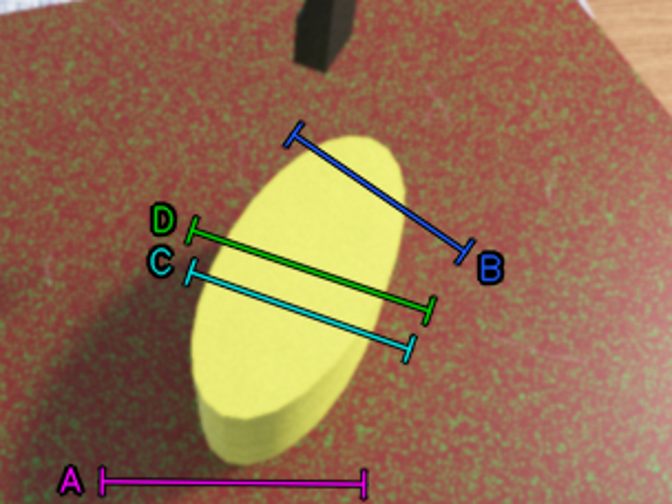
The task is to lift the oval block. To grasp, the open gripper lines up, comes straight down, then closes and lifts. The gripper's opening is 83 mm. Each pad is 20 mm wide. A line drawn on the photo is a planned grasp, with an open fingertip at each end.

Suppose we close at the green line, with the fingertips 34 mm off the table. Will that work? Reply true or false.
true
